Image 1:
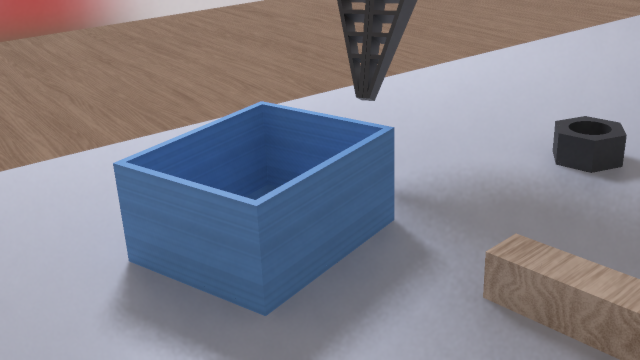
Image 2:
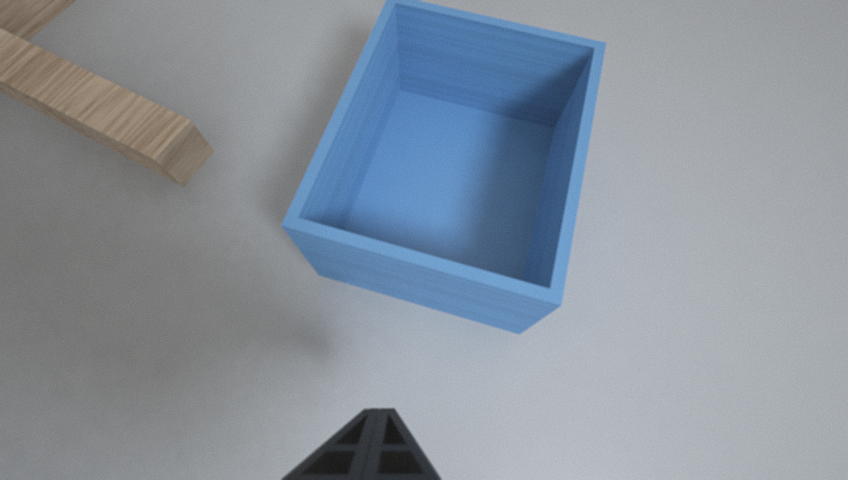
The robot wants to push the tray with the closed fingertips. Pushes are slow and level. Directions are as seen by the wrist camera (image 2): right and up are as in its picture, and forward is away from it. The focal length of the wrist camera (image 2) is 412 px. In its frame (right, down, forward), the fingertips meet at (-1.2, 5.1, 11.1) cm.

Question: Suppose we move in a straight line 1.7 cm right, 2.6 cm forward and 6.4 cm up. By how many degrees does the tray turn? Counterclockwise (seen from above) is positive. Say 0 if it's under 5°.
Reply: 0

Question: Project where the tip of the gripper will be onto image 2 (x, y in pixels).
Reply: (440, 200)

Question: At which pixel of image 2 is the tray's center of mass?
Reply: (453, 172)
